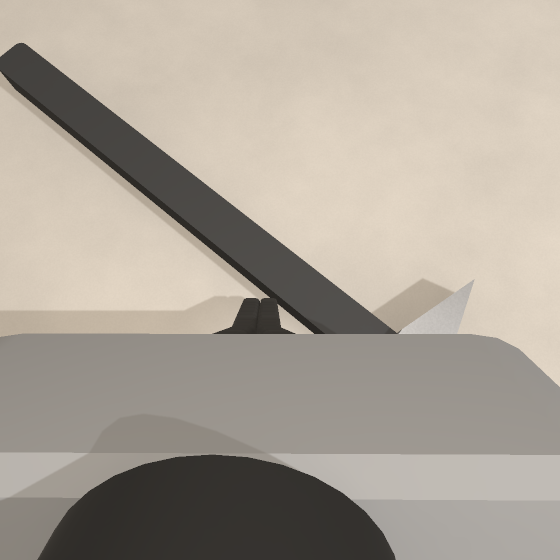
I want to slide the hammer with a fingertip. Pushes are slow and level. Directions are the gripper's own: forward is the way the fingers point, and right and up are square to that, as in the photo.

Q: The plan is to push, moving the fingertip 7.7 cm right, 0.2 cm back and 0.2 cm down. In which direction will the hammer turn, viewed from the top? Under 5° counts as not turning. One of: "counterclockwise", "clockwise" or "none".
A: clockwise

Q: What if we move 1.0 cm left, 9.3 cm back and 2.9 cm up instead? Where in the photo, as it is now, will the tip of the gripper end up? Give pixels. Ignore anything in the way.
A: [168, 377]
